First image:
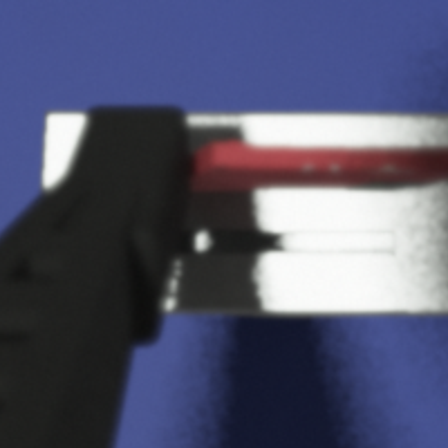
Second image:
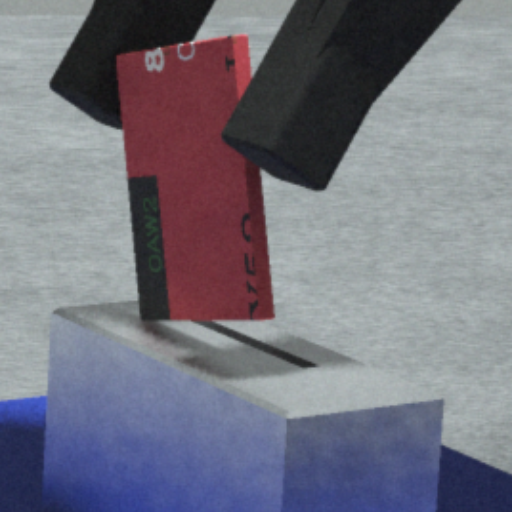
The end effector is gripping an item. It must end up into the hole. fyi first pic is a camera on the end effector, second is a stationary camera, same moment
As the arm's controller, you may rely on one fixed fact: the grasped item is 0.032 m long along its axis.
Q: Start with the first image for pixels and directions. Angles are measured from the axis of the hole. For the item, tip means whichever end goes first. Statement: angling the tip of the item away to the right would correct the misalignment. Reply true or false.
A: true
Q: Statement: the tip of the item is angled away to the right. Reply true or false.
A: false
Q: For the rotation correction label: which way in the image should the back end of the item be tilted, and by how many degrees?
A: Left, 14°
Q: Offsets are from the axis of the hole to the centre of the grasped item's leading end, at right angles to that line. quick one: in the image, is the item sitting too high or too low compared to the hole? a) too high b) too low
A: a
